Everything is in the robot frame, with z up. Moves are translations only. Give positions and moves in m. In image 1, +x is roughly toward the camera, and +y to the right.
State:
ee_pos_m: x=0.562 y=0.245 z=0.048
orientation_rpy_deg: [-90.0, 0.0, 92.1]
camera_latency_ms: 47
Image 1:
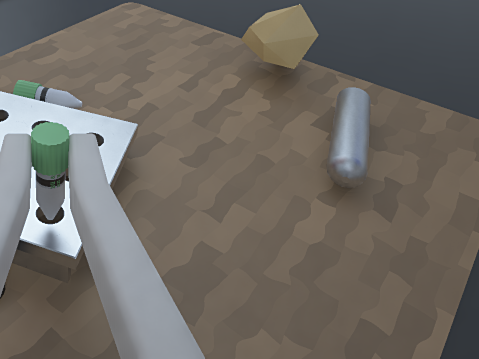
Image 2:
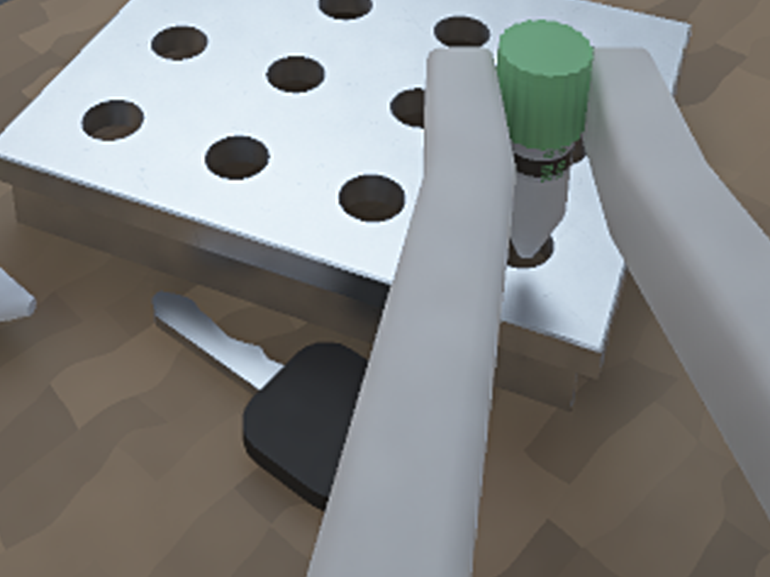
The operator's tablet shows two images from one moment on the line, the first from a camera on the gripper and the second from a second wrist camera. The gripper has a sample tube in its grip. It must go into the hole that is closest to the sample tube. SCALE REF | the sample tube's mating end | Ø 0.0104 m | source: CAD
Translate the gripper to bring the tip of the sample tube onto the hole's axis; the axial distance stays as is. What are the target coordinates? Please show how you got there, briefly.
Now at x=0.562 y=0.245 z=0.048
Move by x=-0.005 y=0.000 z=0.000
x: 0.562 - 0.005 = 0.557
y: 0.245 + 0.000 = 0.245
z: 0.048 + 0.000 = 0.048
Answer: x=0.557 y=0.245 z=0.048
